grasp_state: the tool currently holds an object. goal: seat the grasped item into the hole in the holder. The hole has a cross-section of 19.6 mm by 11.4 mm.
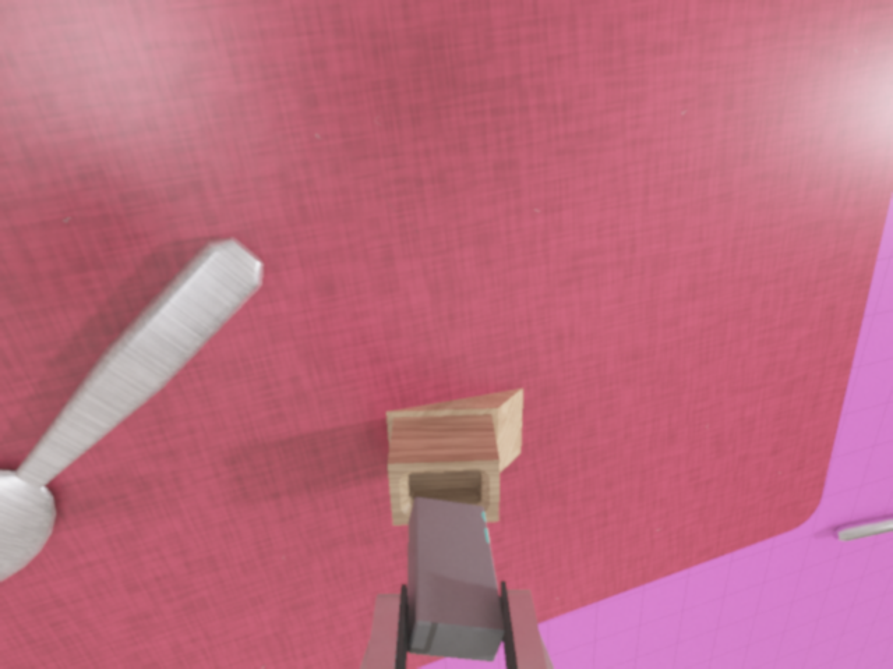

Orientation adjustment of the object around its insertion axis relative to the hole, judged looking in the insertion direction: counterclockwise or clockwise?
counterclockwise
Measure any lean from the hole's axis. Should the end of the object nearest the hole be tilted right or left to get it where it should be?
right
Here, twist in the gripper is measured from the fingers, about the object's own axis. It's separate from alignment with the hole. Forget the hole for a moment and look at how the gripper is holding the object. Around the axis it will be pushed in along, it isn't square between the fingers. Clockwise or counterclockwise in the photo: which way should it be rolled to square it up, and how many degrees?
counterclockwise, 15 degrees
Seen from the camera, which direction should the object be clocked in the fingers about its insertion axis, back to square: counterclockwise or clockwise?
counterclockwise
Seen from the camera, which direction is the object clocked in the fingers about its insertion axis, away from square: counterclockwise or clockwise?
clockwise
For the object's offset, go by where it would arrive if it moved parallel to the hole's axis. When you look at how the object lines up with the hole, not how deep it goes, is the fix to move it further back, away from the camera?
Yes
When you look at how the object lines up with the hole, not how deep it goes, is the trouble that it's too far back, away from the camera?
No
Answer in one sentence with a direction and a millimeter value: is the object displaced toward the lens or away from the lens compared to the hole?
It is displaced 3 mm toward the lens.
